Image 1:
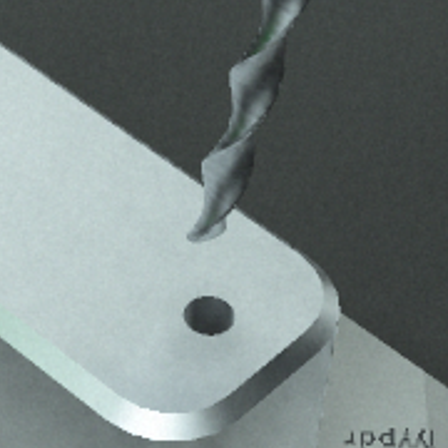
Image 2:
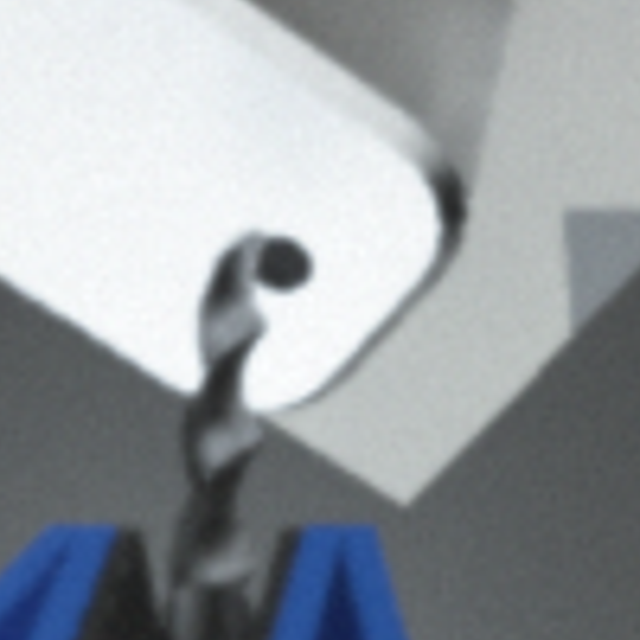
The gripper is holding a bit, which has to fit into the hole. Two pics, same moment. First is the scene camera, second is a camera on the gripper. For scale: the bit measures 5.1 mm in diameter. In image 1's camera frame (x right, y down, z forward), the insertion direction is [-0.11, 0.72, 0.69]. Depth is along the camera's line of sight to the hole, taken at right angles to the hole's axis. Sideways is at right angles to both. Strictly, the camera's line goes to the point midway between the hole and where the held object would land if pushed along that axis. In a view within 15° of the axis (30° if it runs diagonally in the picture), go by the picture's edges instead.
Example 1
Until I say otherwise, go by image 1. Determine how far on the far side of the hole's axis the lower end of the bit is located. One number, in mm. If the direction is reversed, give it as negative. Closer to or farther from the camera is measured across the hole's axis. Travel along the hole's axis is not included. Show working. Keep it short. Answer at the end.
Image 1: leading end at [206, 231], hole at [209, 315]
Image 2: leading end at [239, 250], hole at [279, 263]
Let g be the gap along the axis, d the offset away from image 1's camera, and s the offset to the right in image 1
s ≈ -1.2 mm
In image 1 it looks 8.5 mm out along the axis: 0.66 g + 0.75 d = 8.5
In image 2 it looks 0.0 mm out along the axis: 0.56 g - 0.78 d - 0.27 s = 0.0
Solving: g = 6.8 mm, d = 5.3 mm
Final answer: 5.3
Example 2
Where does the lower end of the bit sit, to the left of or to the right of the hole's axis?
Left
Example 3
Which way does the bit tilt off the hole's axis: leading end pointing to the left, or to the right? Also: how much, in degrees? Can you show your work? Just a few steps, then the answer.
Leading end at [206, 231]
20 mm back along its center line: [250, 93]
If it were straight, that would be at [221, 88]
The difference has a component of 29.7 px to the right
At about 10.45 px/mm, that's 29.7 / 10.45 = 2.8 mm
Its rear end leans asin(2.8 / 20) = 8° that way, so its leading end points to the left
Final answer: 8 degrees left
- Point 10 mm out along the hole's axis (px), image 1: [216, 249]
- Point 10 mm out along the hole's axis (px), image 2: [253, 339]
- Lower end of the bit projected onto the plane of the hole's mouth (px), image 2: [257, 200]
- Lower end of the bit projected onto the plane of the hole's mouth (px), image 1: [201, 276]
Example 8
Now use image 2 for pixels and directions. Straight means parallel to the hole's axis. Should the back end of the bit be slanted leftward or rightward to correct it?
It should be slanted leftward.
